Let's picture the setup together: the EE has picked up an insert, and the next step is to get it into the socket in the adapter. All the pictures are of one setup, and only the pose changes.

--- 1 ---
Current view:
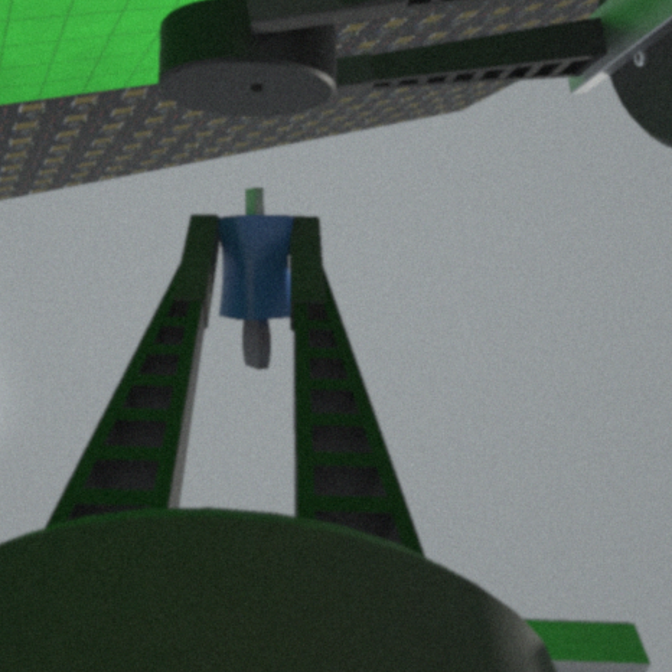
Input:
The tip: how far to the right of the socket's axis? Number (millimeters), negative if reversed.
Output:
-0.1
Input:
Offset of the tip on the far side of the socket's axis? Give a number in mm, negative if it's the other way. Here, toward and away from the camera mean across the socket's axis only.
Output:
-1.2
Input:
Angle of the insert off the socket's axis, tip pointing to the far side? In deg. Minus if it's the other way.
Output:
-5.3
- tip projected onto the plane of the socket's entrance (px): (256, 86)

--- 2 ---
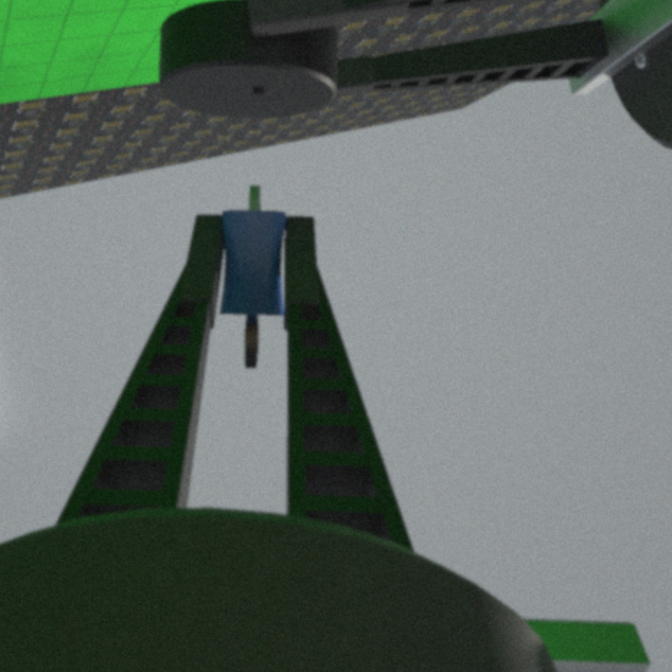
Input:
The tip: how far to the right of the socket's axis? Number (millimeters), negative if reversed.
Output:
0.0
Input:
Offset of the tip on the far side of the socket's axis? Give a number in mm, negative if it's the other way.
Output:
0.0
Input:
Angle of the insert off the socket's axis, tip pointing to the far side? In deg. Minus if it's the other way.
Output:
0.0
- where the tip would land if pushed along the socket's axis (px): (257, 90)

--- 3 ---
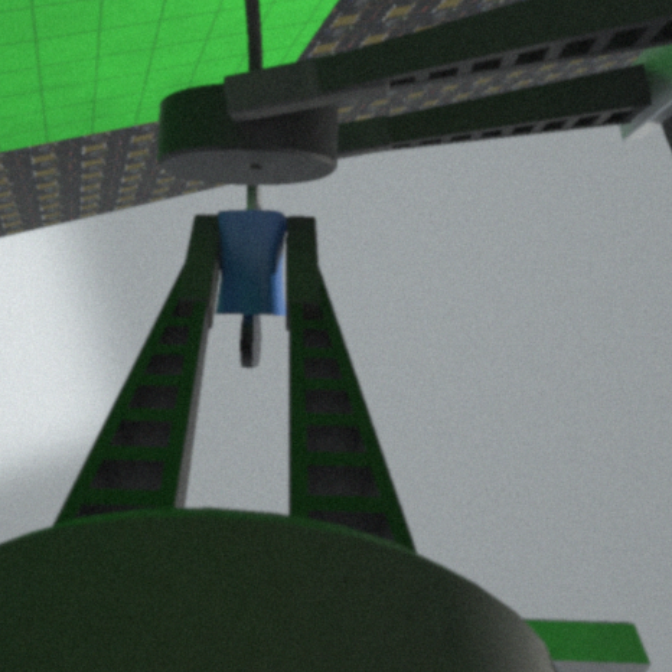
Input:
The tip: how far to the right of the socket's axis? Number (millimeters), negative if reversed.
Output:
0.1
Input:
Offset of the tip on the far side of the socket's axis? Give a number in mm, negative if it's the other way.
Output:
0.0
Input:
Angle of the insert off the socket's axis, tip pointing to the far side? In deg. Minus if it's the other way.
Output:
0.2
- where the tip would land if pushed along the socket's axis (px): (254, 166)

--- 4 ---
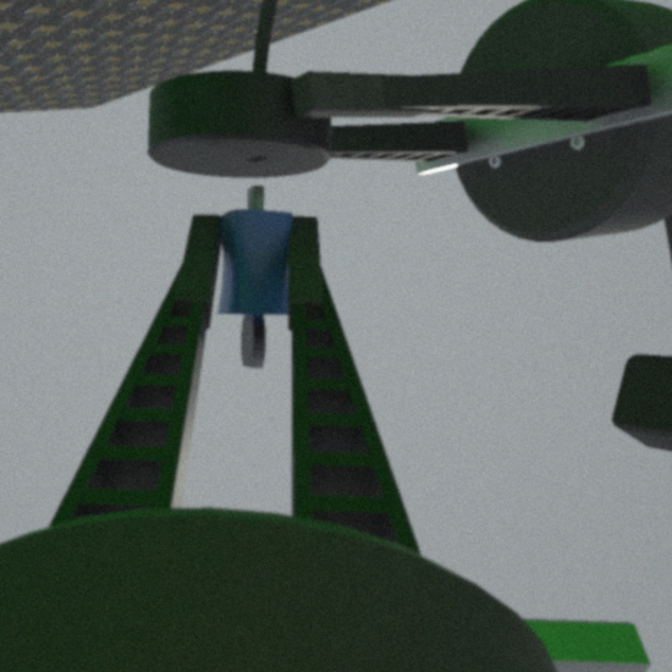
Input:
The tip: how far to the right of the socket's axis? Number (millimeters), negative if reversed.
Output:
-0.1
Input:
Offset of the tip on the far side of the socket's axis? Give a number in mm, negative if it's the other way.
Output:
1.5
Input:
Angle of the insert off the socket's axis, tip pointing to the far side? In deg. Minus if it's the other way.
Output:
0.4
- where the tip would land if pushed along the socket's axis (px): (256, 160)

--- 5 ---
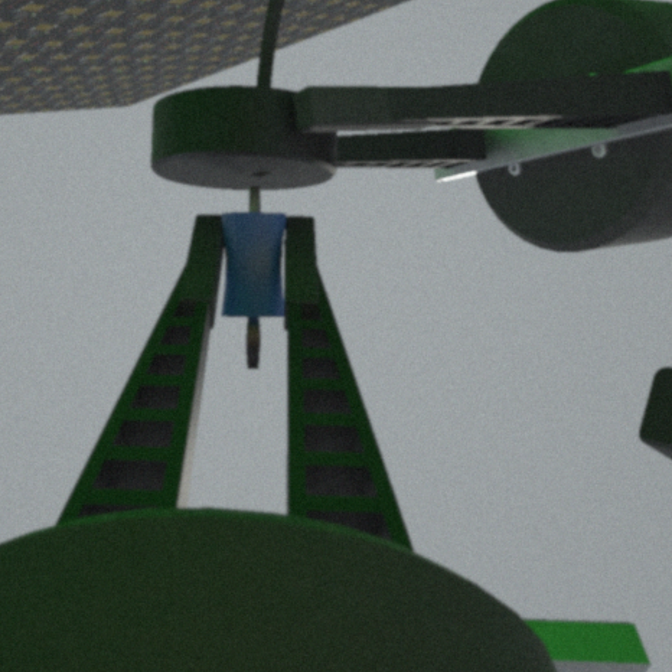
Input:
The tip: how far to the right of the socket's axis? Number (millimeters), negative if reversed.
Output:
-1.5
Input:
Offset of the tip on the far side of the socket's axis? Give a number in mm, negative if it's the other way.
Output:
3.4
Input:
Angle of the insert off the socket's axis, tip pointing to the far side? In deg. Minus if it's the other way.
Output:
-2.1
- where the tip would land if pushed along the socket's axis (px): (255, 176)
